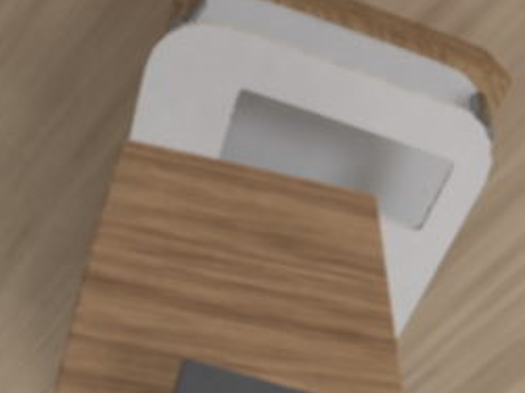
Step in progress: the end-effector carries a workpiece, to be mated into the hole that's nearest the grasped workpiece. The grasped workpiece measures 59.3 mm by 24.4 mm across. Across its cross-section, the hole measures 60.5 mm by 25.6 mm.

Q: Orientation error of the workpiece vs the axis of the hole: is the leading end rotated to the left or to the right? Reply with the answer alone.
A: Left
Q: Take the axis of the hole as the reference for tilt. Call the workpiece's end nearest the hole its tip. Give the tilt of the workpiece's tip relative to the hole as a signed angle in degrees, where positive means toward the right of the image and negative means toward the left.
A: -8°
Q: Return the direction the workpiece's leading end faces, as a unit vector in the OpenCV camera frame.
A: [-0.11, -0.66, 0.74]
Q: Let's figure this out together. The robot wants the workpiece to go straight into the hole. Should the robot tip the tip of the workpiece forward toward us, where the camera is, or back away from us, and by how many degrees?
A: Back away from us, 4 degrees.
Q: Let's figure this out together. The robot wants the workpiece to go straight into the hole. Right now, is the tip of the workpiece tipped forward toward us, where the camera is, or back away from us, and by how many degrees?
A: Forward toward us, 4 degrees.
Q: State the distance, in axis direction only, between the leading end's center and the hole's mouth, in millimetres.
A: 30 mm
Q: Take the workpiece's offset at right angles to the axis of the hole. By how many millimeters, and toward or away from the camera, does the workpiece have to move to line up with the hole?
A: 2 mm away from the camera.
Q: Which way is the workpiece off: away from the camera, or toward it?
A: toward
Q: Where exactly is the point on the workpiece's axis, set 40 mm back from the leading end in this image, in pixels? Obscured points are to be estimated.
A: (231, 339)
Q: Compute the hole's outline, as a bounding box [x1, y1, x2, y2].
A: [215, 87, 456, 232]
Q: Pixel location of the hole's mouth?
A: (333, 163)
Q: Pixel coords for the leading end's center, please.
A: (240, 205)
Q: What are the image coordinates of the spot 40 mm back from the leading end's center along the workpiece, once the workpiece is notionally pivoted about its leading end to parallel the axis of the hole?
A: (204, 325)
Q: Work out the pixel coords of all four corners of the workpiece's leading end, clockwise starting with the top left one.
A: (125, 139), (373, 194), (342, 262), (113, 215)
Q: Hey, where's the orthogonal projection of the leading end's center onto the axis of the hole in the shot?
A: (324, 231)
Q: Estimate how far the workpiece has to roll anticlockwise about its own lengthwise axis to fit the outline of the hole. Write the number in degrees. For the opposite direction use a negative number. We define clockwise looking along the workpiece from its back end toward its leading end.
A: -1
